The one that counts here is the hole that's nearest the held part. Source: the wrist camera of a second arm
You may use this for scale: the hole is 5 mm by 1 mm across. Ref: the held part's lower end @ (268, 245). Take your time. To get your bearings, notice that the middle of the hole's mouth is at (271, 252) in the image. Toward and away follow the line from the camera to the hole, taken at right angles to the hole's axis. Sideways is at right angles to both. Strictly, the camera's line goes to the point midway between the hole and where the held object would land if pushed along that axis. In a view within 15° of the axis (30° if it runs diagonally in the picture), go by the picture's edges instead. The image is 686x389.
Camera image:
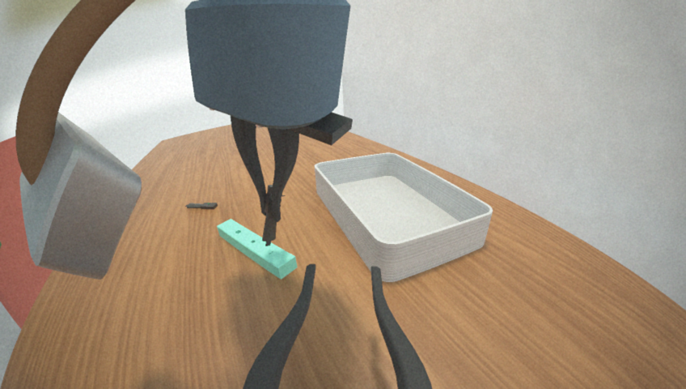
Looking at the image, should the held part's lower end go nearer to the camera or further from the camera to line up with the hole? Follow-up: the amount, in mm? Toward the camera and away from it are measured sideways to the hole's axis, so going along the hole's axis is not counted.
further, 0.7 mm

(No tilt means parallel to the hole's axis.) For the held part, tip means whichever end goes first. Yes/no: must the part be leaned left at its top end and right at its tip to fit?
yes

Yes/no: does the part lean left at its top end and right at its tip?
no

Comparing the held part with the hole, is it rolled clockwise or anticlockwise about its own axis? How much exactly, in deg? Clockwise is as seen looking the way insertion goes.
Can't tell exactly from this view: probably between 34.0° clockwise and 33.0° anticlockwise. I'd look again from closer, or from another side.

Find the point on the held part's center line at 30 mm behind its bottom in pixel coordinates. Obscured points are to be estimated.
(272, 211)

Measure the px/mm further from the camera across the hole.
0.7

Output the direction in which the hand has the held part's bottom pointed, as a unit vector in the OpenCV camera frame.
[-0.22, 0.90, 0.36]

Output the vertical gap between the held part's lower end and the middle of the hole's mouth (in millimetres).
7.5 mm

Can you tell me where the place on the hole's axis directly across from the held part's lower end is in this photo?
(269, 245)

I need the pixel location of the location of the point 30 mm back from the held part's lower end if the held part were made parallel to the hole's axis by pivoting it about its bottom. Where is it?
(260, 211)

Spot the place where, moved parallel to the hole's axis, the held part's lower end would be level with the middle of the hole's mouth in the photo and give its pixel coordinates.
(270, 253)
